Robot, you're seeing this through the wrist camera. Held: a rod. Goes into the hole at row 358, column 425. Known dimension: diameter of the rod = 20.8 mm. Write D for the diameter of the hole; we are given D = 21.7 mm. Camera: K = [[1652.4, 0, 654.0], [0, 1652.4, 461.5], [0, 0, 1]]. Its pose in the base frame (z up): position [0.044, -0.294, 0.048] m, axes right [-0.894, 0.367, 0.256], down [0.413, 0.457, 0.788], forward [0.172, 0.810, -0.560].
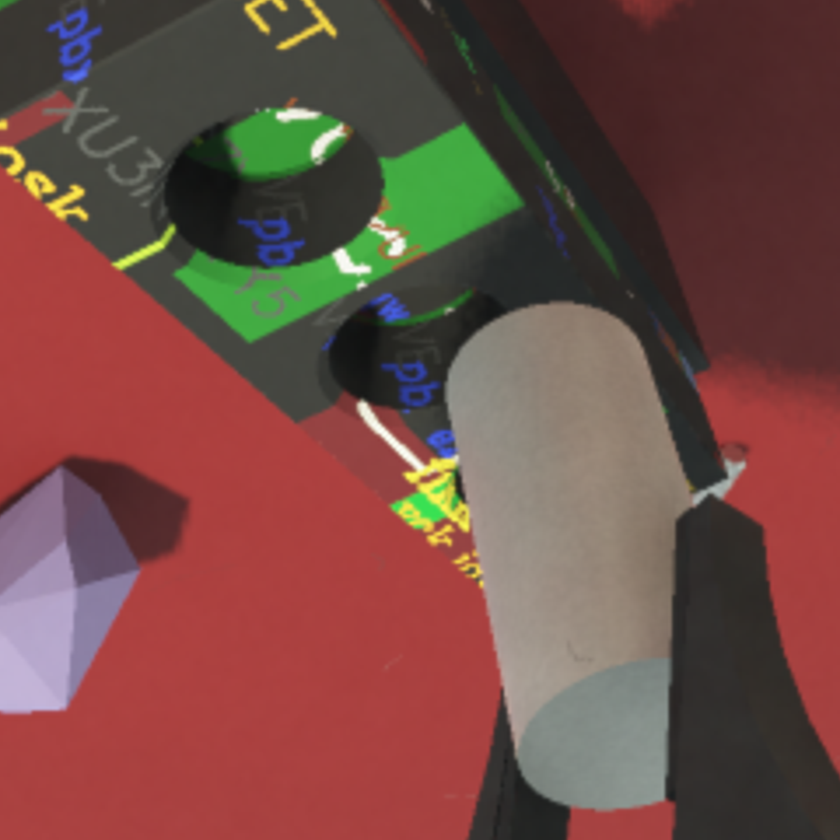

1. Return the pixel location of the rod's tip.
x=547, y=382

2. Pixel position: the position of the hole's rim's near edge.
x=406, y=298

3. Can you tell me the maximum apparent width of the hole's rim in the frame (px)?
190 px

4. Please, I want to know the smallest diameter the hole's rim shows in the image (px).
121 px

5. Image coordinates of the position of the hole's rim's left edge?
x=332, y=382

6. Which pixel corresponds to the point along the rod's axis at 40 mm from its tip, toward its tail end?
x=627, y=688

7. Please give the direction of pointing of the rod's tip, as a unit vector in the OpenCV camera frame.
[-0.22, -0.69, 0.69]

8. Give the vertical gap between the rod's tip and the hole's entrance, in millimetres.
18 mm

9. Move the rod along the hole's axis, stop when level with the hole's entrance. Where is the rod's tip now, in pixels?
x=511, y=258

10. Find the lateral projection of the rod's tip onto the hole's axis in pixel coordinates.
x=454, y=482

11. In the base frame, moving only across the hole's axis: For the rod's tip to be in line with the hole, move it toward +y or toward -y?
+y

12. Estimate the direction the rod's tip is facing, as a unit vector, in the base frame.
[0.03, 0.16, -0.99]

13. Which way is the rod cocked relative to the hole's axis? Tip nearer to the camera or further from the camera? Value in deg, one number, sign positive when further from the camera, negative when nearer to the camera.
9.4

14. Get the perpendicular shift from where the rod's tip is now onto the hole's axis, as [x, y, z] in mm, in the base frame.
[15.5, 8.7, 0.0]

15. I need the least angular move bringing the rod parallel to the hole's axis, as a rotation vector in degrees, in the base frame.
[-9, 2, 0]

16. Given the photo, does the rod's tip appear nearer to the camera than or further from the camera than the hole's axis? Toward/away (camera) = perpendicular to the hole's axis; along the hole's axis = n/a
Nearer

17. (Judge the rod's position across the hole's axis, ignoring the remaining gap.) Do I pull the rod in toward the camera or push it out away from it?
Push it out away from the camera, 13 mm.

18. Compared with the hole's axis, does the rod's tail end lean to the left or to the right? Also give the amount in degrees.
Left, 1.4 degrees

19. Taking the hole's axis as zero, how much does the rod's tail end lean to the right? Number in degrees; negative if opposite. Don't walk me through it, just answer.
-1.4

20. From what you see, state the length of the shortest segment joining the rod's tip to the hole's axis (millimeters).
18 mm
